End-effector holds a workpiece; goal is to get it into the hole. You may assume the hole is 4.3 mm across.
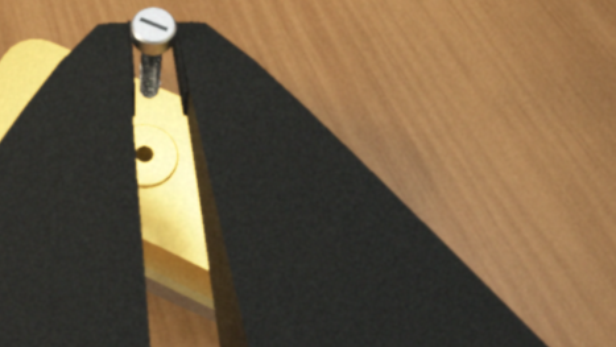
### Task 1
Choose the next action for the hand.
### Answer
It's lined up and straight, so slide it straight in.
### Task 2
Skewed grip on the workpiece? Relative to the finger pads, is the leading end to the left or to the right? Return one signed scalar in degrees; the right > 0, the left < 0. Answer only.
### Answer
0
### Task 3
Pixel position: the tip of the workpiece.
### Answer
(149, 90)
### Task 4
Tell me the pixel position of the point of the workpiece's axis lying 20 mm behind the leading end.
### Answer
(153, 31)
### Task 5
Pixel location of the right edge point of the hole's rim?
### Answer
(154, 154)
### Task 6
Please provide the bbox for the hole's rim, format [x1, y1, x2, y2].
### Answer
[135, 145, 154, 162]
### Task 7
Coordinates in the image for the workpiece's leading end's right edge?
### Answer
(159, 91)
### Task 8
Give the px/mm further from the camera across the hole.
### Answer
4.1
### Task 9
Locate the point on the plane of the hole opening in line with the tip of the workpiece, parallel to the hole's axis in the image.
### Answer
(144, 154)
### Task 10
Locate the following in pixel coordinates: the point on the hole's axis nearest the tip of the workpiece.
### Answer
(149, 90)
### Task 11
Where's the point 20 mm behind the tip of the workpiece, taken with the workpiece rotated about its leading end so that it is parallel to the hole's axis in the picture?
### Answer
(153, 32)
